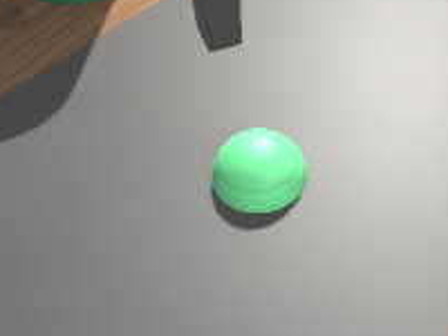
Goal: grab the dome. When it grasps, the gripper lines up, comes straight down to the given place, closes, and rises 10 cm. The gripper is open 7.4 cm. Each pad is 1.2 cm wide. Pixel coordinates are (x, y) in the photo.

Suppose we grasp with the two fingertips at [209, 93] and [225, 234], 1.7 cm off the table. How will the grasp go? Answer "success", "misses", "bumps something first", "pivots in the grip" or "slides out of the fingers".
misses
